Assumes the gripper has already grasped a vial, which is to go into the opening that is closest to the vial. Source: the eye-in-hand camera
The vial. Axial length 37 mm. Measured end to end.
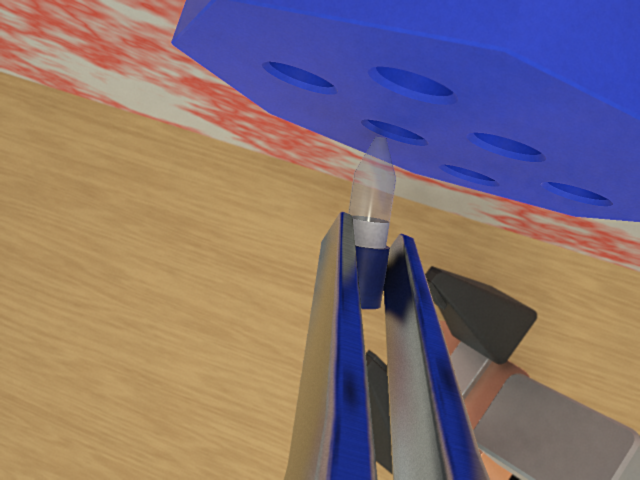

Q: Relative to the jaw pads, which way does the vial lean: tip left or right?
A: left
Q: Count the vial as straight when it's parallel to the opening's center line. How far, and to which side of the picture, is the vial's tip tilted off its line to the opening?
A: 11° to the left
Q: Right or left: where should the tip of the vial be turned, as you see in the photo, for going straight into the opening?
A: right
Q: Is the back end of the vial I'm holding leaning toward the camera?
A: No.
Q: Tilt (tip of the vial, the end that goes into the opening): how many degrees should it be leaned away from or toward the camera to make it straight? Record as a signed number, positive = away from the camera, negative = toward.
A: 11°
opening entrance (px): [394, 133]
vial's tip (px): [380, 137]
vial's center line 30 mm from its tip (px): [360, 272]
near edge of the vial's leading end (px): [381, 137]
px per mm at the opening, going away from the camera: 0.9
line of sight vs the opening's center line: 79 deg
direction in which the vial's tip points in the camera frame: [0.14, -0.98, -0.14]
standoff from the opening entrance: 1 mm
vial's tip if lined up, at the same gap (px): [392, 139]
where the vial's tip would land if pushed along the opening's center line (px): [382, 131]
